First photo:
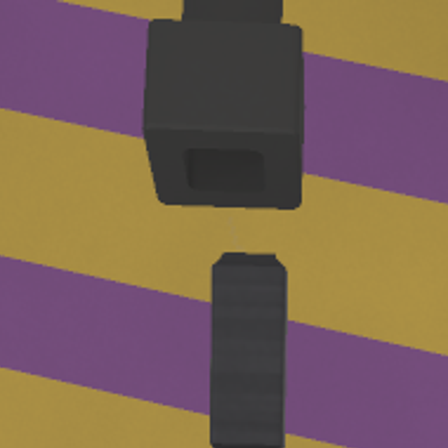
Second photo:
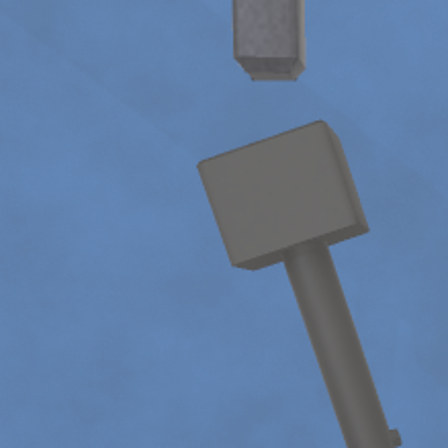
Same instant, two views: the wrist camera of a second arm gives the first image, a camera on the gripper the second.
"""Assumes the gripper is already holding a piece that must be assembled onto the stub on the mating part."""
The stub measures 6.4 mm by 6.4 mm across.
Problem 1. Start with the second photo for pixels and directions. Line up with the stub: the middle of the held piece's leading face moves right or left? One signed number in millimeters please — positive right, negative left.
+0.2
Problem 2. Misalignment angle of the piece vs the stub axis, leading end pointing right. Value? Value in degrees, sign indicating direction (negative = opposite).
-18.2
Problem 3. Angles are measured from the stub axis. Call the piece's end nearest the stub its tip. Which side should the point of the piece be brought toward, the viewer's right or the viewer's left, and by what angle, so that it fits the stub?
The viewer's right, 18.2°
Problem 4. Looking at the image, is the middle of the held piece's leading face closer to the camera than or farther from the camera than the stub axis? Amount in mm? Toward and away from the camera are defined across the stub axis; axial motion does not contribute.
2.4 mm closer
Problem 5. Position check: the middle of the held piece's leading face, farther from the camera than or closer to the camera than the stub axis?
closer
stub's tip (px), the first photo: (250,256)
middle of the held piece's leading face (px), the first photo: (225,171)
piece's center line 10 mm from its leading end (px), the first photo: (229,68)
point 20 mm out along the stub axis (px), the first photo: (254,18)
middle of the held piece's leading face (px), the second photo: (270,149)
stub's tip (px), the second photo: (270,76)
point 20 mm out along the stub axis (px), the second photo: (275,281)
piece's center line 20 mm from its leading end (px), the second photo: (336,343)
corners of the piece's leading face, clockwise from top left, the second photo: (193,162), (324,117), (339,137), (221,177)
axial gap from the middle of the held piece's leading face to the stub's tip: 7.2 mm
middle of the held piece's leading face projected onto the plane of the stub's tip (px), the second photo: (268,72)
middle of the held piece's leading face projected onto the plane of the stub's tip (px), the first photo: (223,256)
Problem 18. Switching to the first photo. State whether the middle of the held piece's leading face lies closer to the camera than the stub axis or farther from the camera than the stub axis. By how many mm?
0.3 mm farther
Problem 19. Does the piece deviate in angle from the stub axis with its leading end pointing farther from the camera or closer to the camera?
closer
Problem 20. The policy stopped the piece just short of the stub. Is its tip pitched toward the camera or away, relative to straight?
Its tip is pitched toward the camera.
